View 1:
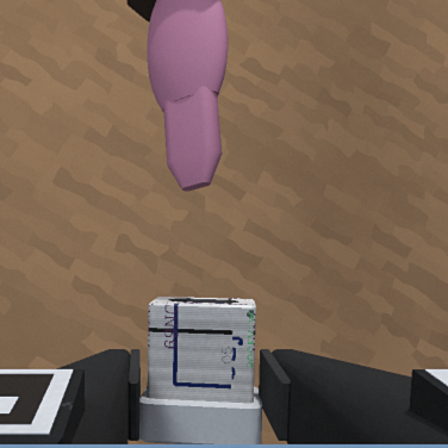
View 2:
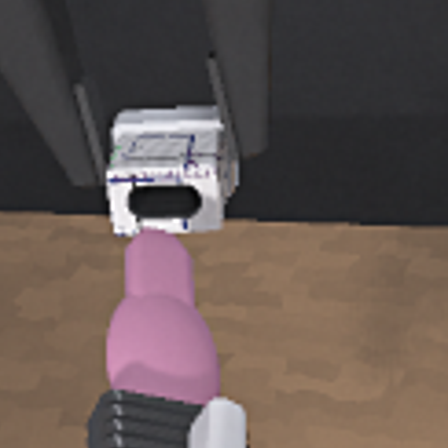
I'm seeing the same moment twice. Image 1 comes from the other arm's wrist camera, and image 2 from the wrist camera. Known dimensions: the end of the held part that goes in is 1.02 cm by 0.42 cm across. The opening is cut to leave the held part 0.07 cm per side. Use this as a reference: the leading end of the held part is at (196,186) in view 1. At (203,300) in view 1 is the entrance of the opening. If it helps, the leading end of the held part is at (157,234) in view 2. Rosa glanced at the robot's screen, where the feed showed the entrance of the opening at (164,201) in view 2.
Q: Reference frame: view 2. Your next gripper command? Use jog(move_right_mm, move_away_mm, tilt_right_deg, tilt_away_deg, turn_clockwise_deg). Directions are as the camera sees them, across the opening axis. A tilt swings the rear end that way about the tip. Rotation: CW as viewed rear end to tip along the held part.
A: jog(-0.2, 4.1, -10, -13, -27)
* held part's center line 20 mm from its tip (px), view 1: (188,79)
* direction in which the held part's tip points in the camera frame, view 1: [0.05, 0.98, -0.21]
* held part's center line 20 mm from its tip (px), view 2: (162,328)
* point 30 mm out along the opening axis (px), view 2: (143,289)
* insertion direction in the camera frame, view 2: [-0.01, -0.47, 0.88]
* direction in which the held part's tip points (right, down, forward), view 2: [-0.13, -0.69, 0.72]
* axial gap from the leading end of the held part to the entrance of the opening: 19.8 mm
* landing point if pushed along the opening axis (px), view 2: (170,180)
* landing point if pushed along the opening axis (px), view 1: (193,302)
